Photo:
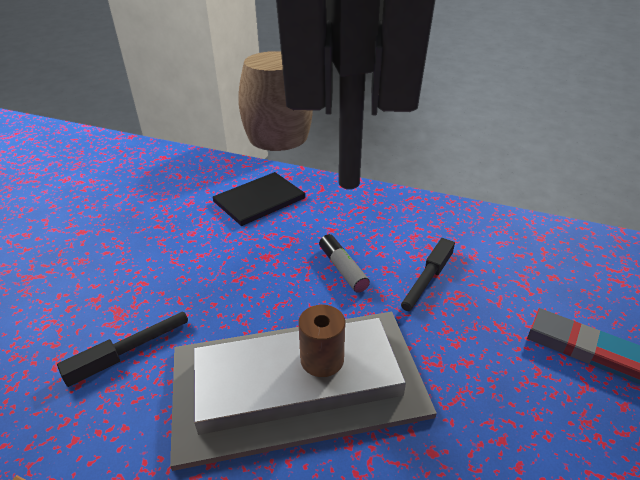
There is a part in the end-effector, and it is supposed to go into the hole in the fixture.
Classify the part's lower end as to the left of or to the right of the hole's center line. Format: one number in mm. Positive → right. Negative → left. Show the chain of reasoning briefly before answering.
Tip at [349, 184], hole at [321, 321]
Gap along the axis ≈ 76.3 mm
Pushed straight in, it lands at [343, 350]
Its miss has a component of 22.2 px right
Scale that way ≈ 2.47 px/mm
Offset = 22.2 / 2.47 = 9.0 mm
So: 9.0

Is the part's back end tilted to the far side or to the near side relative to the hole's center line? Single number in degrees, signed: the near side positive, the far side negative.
8

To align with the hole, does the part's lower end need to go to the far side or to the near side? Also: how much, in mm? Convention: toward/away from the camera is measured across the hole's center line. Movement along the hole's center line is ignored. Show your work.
Tip at [349, 184], hole at [321, 321]
Gap along the axis ≈ 76.3 mm
Pushed straight in, it lands at [343, 350]
Its miss has a component of 29.2 px to the near side
Scale that way ≈ 1.91 px/mm
Offset = 29.2 / 1.91 = 15.3 mm
So: 15.3 mm to the far side

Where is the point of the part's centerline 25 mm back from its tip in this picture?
[351, 109]

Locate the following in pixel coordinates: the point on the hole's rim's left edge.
[313, 320]

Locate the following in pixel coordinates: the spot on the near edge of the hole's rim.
[321, 327]

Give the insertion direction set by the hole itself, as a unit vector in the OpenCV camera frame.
[0.01, 0.78, 0.62]

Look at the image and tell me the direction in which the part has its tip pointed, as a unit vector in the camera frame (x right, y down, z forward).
[0.02, 0.69, 0.72]

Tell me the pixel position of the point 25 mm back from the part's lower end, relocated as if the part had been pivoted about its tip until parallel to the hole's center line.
[351, 103]
